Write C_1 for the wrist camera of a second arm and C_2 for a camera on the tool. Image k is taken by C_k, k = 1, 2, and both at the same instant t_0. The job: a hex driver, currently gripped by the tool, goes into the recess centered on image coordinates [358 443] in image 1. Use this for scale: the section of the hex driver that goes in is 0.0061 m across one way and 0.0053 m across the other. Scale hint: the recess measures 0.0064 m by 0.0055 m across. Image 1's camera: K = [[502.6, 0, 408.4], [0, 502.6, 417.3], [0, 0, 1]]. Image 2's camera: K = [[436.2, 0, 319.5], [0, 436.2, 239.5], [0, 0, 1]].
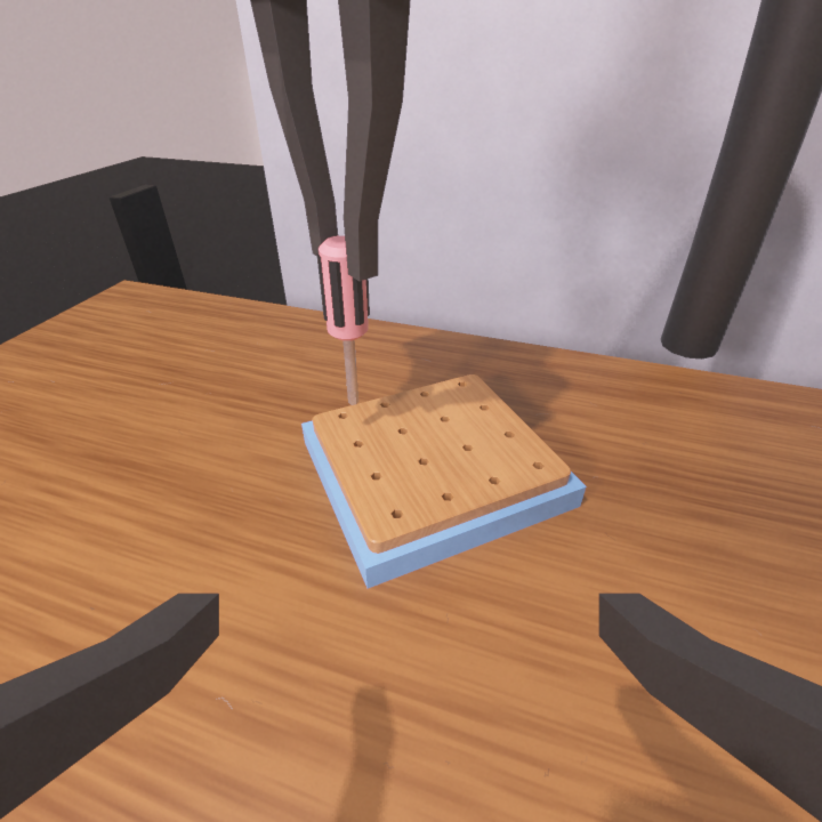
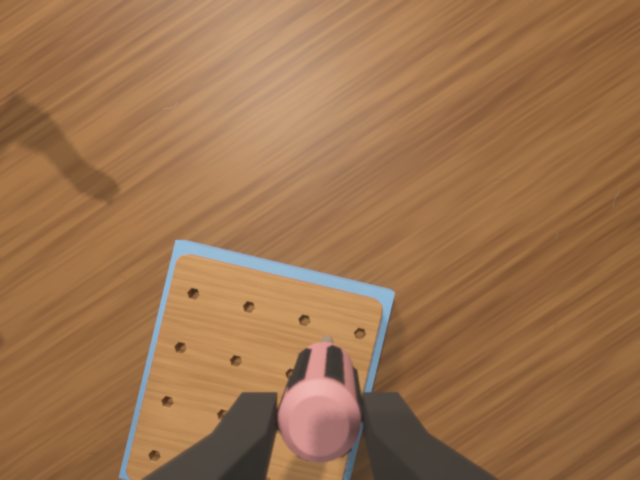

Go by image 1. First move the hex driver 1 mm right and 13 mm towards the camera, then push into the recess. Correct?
Not yet. Tilt the hex driver's back end 2° away from the camera, pivoting on its tip. Twist it 13° clockwise, as seen from its back end. Then make that move, and push it straight in.
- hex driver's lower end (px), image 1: (353, 402)
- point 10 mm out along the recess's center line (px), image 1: (357, 430)
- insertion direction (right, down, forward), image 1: [0.01, 0.78, 0.62]
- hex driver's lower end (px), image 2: (327, 341)
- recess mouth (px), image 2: (304, 320)
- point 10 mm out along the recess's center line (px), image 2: (303, 324)
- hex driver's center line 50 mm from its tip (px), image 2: (324, 373)
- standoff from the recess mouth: 21 mm
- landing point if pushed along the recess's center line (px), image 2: (326, 331)
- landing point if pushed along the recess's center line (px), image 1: (356, 430)
